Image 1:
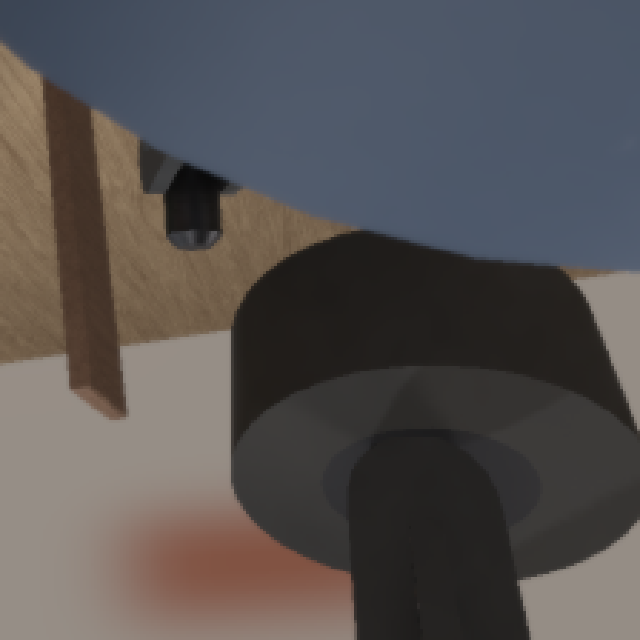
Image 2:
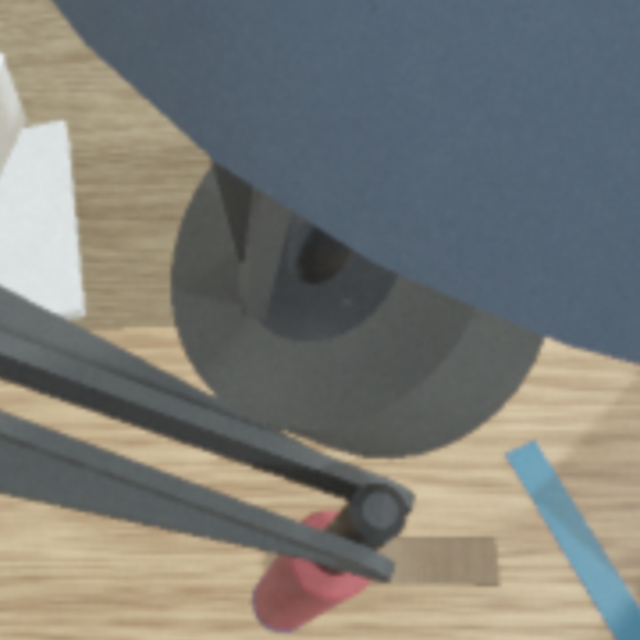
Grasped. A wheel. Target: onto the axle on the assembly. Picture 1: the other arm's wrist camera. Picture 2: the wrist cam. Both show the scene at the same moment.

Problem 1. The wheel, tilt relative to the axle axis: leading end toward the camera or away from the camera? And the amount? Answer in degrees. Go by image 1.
away, 35°

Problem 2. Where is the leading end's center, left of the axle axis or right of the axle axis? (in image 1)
right

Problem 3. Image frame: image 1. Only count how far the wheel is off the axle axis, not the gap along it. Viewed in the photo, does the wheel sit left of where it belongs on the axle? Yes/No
No
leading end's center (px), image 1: (402, 341)
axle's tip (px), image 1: (194, 247)
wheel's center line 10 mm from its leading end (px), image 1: (413, 407)
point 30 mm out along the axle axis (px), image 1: (209, 475)
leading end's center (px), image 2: (393, 298)
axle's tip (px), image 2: (380, 510)
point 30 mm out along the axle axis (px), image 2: (425, 468)
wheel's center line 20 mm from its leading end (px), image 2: (320, 251)
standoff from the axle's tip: 13.7 mm
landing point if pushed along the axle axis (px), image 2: (376, 329)
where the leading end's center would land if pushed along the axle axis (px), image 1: (388, 235)

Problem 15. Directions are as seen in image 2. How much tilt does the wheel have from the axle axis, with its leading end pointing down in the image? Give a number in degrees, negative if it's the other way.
1
